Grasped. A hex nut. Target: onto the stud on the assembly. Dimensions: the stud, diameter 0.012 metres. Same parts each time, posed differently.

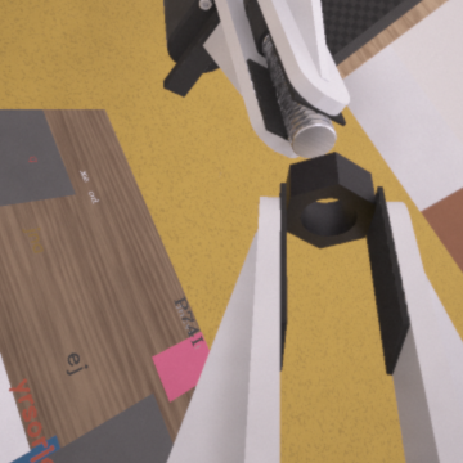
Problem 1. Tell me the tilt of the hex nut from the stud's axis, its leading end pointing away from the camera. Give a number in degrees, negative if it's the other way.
4
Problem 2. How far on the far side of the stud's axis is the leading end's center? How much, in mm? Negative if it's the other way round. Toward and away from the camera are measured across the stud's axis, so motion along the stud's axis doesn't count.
3

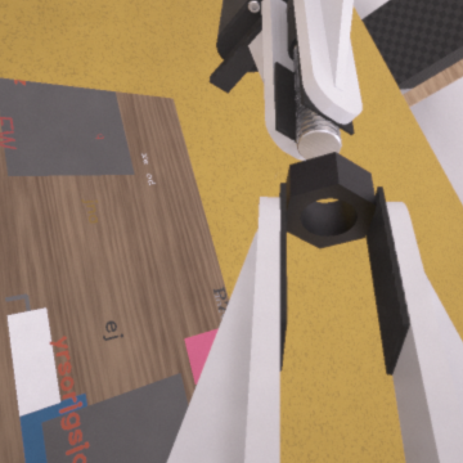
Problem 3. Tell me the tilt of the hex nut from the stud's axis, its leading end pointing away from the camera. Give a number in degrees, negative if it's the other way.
0
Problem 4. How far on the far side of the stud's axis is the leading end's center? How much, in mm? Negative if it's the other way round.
-2
